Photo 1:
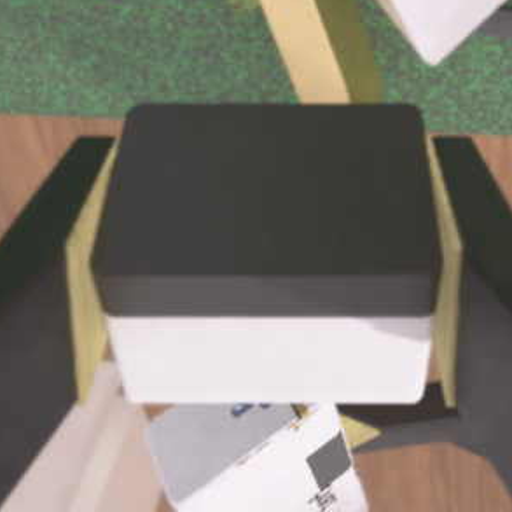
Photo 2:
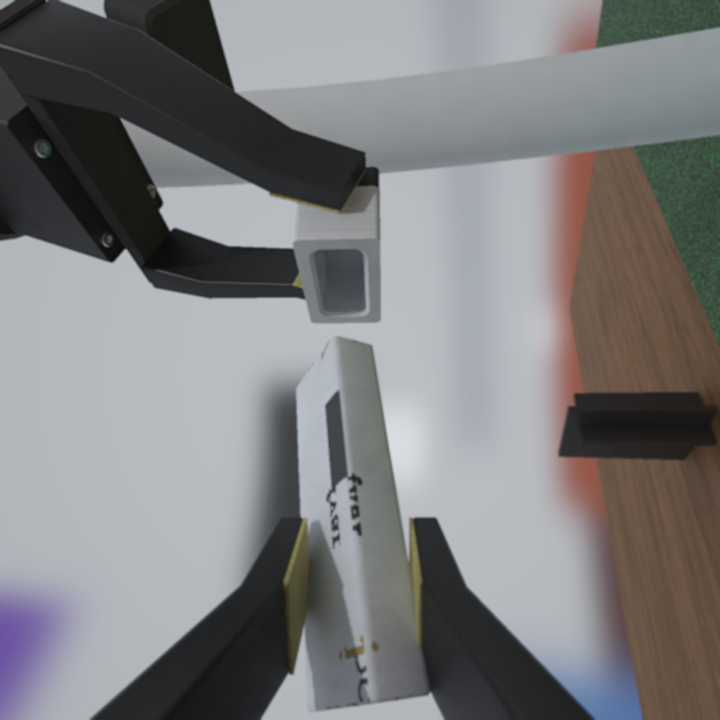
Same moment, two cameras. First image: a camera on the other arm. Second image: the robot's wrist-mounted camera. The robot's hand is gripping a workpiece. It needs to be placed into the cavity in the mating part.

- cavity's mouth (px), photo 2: (341, 286)
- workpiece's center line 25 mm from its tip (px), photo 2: (341, 458)
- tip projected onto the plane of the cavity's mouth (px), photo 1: (227, 327)
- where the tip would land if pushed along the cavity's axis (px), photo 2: (335, 300)
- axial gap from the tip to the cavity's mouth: 21.5 mm
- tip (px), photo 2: (332, 368)
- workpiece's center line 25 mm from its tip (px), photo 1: (266, 460)
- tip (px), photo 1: (237, 410)
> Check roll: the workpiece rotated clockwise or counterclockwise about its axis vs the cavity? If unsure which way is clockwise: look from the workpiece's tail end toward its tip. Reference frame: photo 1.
clockwise
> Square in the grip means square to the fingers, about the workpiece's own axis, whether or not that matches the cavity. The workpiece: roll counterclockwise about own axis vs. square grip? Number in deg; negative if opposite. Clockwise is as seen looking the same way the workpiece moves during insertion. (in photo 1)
-30
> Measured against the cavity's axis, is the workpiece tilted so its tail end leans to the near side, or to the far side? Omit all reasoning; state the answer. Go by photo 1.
far side
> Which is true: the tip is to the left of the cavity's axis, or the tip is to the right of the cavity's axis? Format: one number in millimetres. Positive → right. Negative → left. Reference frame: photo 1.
-6.0
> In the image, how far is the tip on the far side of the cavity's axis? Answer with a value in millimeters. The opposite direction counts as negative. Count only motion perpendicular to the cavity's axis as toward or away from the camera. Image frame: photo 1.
-1.2
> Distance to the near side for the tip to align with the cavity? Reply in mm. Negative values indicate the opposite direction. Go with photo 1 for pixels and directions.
-1.2
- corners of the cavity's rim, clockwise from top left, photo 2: (312, 252), (363, 251), (366, 314), (323, 315)
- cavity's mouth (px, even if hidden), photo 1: (276, 310)
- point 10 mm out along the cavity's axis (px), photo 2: (340, 317)
